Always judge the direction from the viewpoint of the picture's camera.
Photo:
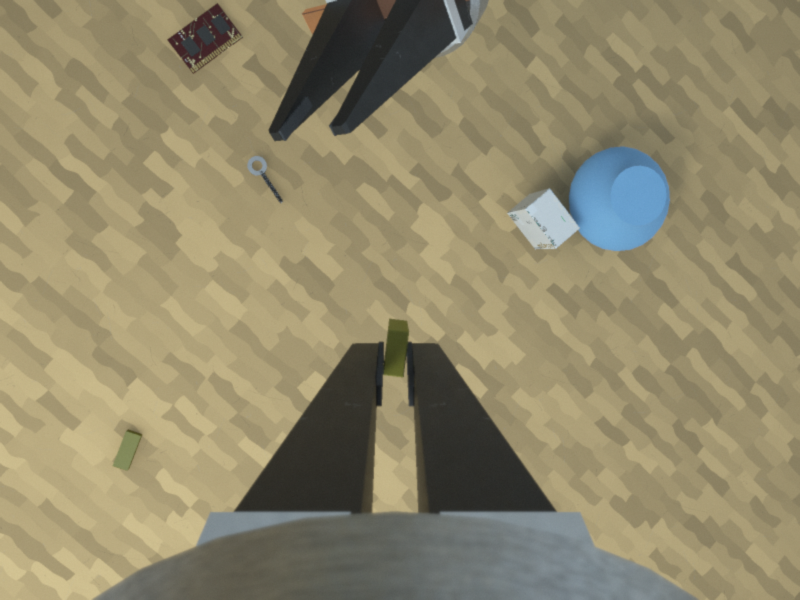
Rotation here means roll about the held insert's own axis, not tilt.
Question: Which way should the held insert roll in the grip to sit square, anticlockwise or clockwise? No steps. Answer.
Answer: anticlockwise
